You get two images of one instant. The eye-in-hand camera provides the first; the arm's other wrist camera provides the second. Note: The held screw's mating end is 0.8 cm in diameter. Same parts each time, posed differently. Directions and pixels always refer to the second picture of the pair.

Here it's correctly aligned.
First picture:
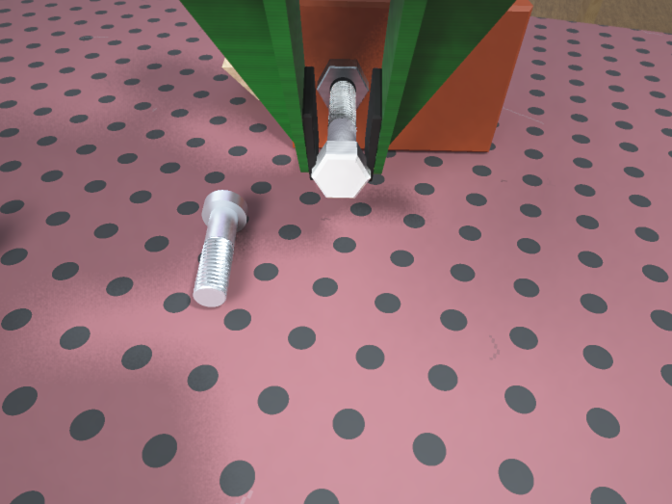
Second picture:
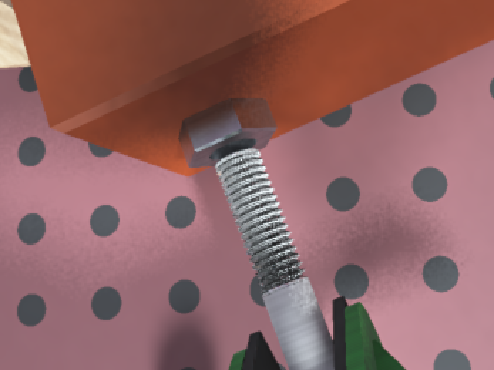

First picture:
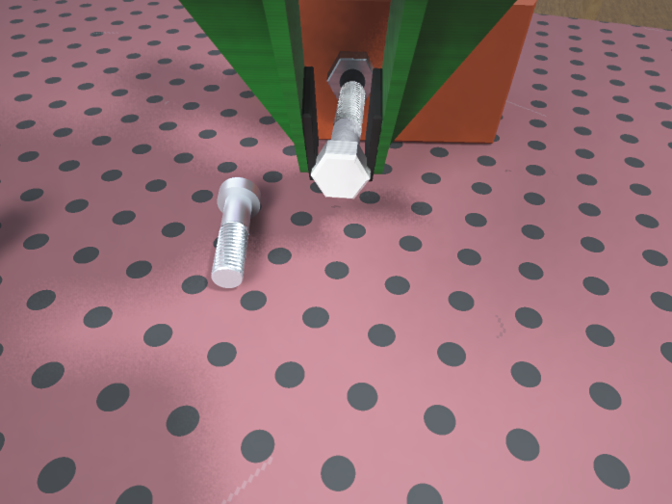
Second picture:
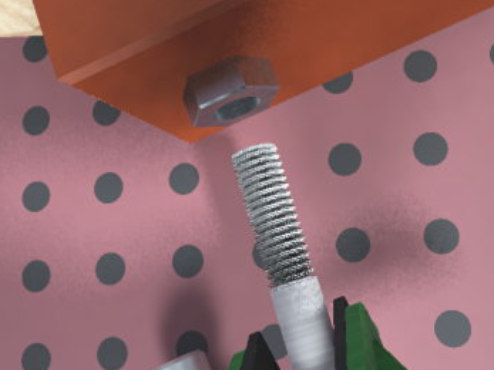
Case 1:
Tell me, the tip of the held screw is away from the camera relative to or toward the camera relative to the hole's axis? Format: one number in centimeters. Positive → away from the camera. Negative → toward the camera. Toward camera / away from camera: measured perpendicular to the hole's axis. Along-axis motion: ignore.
-0.01
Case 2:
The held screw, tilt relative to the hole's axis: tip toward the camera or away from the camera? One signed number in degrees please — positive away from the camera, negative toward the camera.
-0.8
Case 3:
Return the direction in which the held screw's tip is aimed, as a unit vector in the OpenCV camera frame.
[-0.30, -0.92, 0.23]
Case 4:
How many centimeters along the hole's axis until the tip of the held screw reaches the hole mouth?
0.81 cm

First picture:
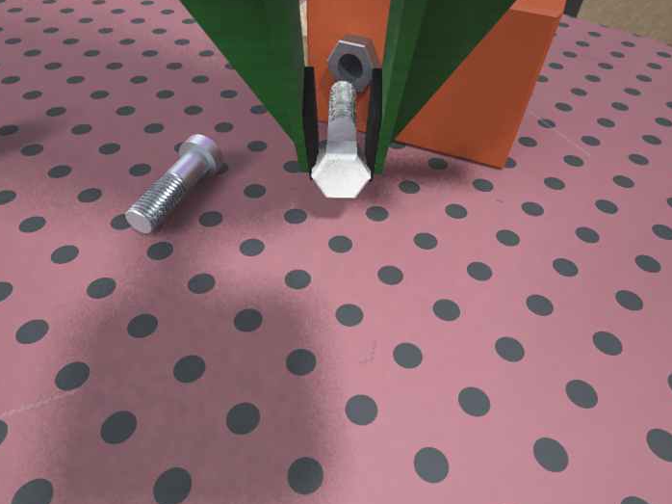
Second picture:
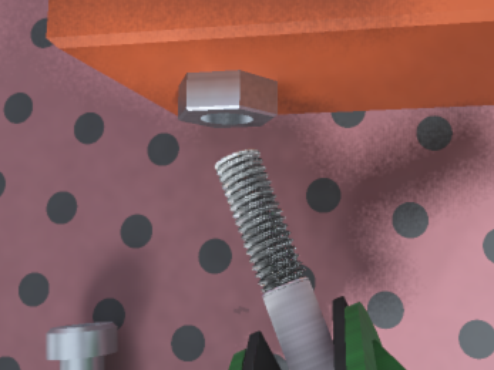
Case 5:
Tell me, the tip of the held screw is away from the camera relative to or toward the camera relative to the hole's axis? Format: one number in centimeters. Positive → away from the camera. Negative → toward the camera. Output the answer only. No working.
0.51
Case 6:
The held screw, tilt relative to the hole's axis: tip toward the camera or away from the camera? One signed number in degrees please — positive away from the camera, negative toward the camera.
8.2
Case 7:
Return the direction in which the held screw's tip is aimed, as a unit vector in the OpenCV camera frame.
[-0.37, -0.90, 0.24]
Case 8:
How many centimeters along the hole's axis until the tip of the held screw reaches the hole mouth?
0.55 cm

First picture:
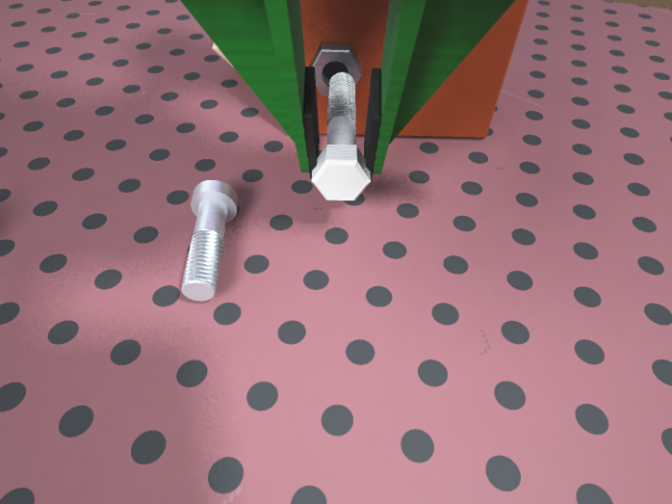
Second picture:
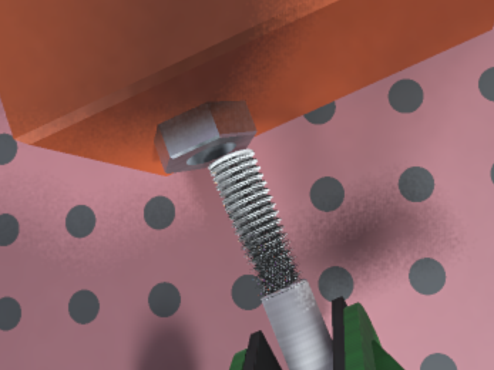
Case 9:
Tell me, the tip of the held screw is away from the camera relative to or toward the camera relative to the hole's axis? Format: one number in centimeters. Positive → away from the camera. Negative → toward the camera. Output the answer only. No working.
0.15
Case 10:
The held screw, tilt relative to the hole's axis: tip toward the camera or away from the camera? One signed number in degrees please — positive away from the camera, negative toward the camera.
-2.1
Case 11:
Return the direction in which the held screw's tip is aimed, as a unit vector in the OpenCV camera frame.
[-0.39, -0.91, 0.15]
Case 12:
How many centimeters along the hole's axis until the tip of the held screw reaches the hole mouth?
0.14 cm
